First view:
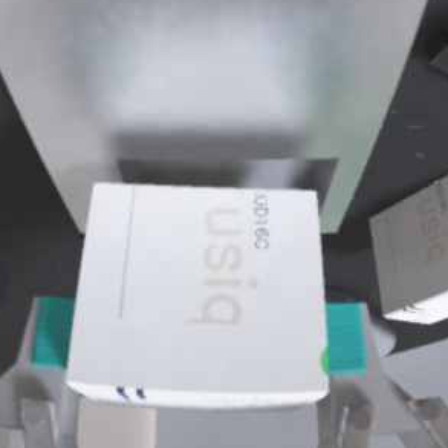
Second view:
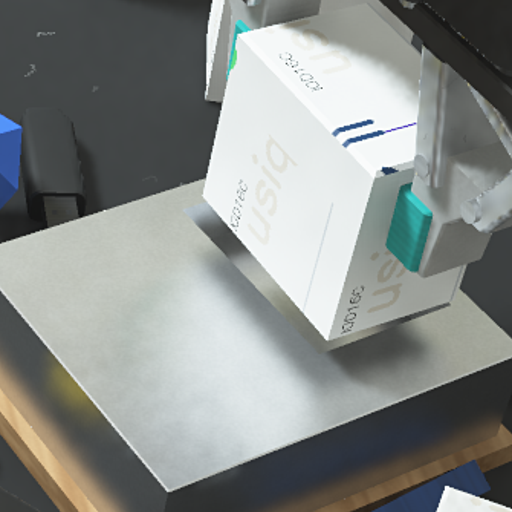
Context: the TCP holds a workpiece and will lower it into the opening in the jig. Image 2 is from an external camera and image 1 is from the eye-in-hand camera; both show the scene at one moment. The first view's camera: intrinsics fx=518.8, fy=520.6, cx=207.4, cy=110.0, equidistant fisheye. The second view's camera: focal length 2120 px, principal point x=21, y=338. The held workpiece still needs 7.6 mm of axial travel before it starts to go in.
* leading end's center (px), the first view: x=204, y=218
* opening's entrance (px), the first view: x=227, y=197
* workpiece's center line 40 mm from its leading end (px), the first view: x=198, y=378
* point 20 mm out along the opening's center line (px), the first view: x=228, y=268
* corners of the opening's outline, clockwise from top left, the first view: x=116, y=159, x=339, y=158, x=315, y=225, x=137, y=227
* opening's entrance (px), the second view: x=314, y=256
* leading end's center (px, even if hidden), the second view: x=325, y=250
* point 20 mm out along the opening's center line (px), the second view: x=331, y=187
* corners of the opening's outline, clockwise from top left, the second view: x=182, y=209, x=310, y=168, x=451, y=305, x=319, y=354
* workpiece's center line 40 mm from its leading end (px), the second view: x=365, y=106
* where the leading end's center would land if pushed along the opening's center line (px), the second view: x=319, y=276
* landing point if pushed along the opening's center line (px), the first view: x=204, y=192
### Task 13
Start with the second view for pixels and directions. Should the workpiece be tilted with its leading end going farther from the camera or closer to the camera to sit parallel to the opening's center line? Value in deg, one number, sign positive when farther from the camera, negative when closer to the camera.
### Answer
-1
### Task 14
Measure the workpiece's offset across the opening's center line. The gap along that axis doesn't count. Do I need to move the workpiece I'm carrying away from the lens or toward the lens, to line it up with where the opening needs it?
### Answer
I need to move it away from the lens.
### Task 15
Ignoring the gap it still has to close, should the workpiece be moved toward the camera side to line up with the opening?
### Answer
No
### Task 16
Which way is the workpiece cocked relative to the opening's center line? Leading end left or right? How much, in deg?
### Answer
left, 1 degree
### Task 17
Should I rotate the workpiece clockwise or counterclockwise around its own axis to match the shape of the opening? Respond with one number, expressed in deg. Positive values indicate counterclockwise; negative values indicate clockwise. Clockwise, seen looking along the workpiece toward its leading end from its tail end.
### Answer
2
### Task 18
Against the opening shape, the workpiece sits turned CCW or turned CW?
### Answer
CW
